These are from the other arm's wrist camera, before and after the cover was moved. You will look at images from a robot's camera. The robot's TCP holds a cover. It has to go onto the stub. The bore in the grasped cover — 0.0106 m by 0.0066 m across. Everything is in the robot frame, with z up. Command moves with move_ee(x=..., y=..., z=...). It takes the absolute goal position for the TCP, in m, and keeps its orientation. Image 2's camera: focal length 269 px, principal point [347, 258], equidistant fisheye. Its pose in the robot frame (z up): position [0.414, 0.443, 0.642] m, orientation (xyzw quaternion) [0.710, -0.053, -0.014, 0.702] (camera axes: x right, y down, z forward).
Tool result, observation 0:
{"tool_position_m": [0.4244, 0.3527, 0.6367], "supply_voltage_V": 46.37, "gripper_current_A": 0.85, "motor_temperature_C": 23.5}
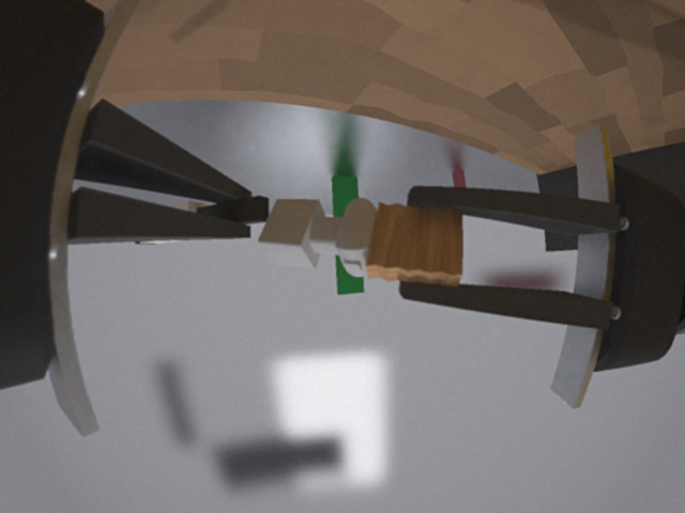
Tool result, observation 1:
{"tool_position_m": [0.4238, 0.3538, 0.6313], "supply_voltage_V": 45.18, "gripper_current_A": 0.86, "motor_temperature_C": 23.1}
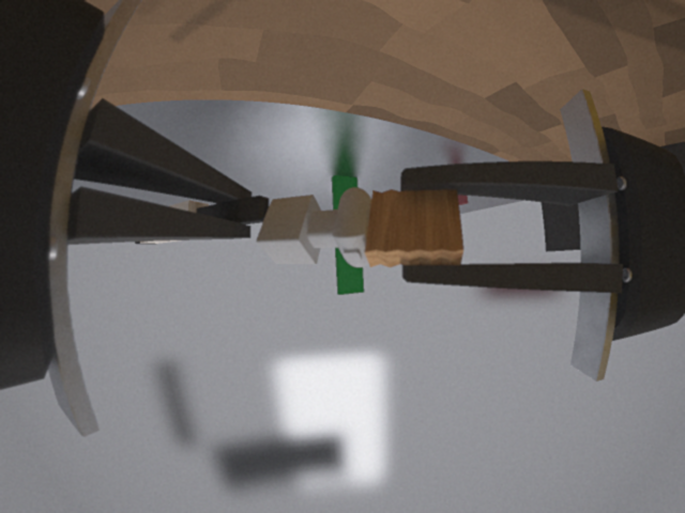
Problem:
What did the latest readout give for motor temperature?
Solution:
23.1 C
